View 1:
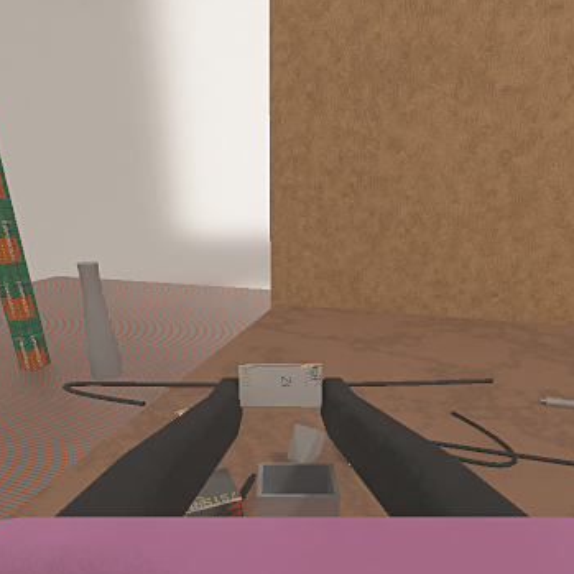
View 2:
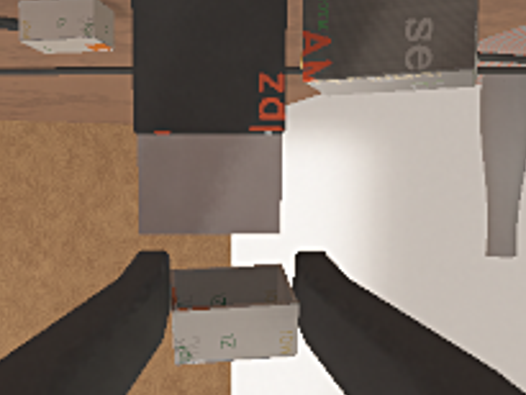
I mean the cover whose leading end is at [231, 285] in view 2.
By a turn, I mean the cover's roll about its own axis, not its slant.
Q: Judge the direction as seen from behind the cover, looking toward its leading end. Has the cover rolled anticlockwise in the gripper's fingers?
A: no

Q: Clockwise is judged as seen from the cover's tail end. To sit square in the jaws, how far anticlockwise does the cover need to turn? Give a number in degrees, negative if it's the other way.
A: 6

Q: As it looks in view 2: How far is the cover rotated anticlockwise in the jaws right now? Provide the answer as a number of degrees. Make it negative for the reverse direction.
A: 6

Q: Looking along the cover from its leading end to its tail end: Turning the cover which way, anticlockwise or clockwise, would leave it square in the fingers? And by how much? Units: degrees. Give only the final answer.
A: 6° clockwise
